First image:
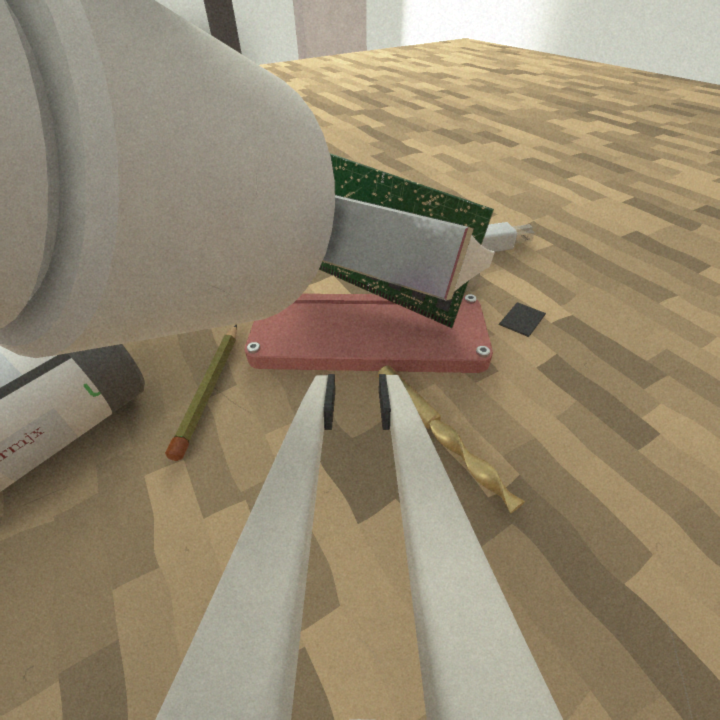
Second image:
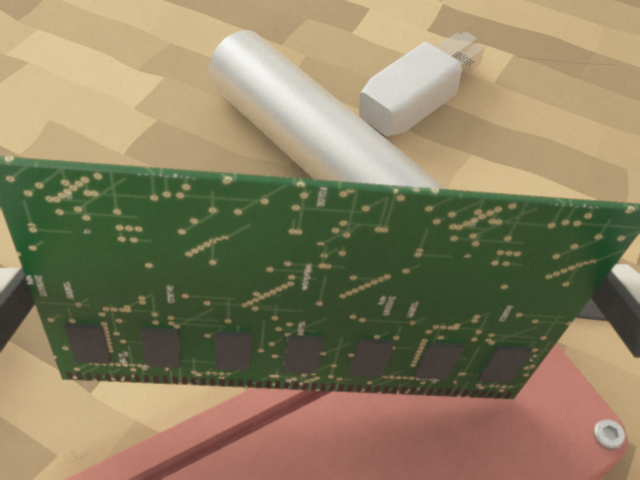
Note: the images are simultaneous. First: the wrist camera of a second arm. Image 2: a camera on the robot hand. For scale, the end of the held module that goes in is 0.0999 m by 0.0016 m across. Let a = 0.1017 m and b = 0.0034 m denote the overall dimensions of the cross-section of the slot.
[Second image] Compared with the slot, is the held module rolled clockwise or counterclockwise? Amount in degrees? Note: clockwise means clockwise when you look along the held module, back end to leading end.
clockwise, 28°
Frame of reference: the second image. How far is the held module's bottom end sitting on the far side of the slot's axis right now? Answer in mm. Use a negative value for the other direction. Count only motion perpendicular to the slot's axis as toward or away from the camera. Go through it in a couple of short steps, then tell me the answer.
The second image: leading end at (295, 387), slot at (297, 401)
The first image: leading end at (371, 292), slot at (371, 302)
Let g be the gap along the axis, d the offset away from the second image's camera, and s the offset to the right in the second image
s ≈ -0.3 mm
In the second image it looks 3.2 mm out along the axis: 0.4 g + 0.92 d = 3.2
In the first image it looks 5.8 mm out along the axis: 0.8 g + 0.54 d - 0.27 s = 5.8
Solving: g = 6.8 mm, d = 0.5 mm
So: 0.5
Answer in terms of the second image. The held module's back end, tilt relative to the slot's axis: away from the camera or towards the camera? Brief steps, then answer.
If it were straight, the held module would be seen about 25° from end-on
It's seen about 27° from end-on
Its back end leans 27 - 25 = 2° away from the camera, so its leading end points towards the camera
So: away
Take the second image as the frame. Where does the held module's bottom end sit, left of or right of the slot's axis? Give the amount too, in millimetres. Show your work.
Leading end at (295, 387), slot at (297, 401)
Gap along the axis ≈ 6.8 mm
Pushed straight in, it lands at (295, 399)
Its miss has a component of 1.3 px left
Scale that way ≈ 4.37 px/mm
Offset = 1.3 / 4.37 = 0.3 mm
So: left, 0.3 mm
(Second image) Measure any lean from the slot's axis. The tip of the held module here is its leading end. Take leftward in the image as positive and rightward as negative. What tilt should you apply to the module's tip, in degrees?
-7°
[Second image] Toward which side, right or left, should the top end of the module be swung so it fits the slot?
left
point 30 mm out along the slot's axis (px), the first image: (371, 256)
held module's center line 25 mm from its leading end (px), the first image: (376, 253)
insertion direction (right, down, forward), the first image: [0.02, 0.70, 0.71]
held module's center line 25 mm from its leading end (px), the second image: (307, 328)
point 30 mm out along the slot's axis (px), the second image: (294, 338)
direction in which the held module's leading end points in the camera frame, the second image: [-0.12, 0.62, 0.78]
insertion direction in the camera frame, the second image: [-0.01, 0.59, 0.81]
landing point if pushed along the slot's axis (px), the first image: (371, 301)
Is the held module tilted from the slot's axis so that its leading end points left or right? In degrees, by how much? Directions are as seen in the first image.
left, 7°
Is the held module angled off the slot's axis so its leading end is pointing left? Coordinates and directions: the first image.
yes
